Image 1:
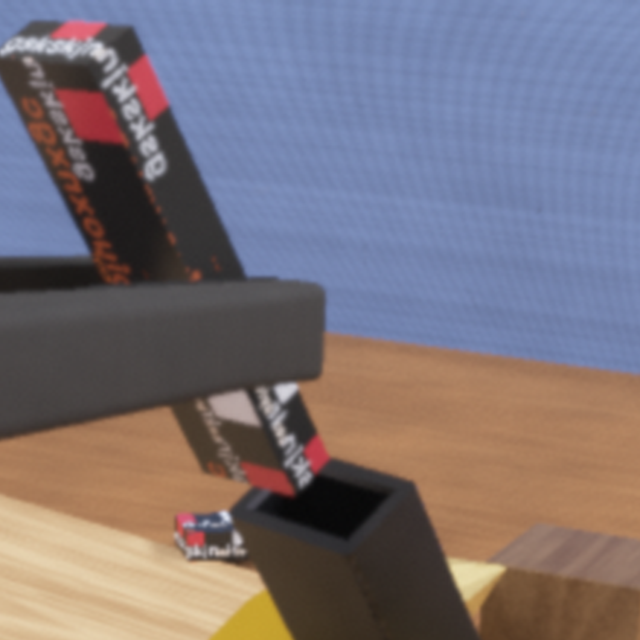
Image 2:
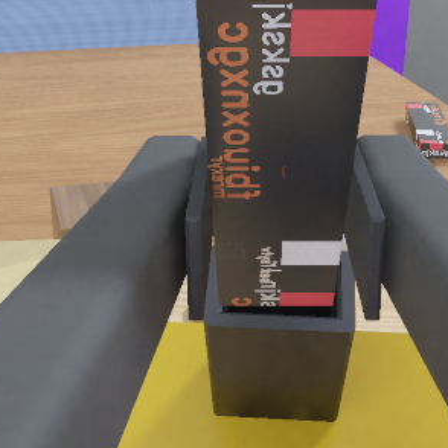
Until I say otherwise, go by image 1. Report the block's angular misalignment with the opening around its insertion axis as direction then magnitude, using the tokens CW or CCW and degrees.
CCW 3
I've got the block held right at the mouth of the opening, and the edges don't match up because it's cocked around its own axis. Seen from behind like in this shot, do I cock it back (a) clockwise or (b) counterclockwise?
a
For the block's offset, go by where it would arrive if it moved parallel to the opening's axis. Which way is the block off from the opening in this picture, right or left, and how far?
Left, 5.8 mm
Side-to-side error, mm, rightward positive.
-5.8 mm
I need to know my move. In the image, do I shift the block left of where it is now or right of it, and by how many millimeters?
Right of it, 5.8 mm
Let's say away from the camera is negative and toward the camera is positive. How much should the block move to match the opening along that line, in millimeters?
-2.4 mm
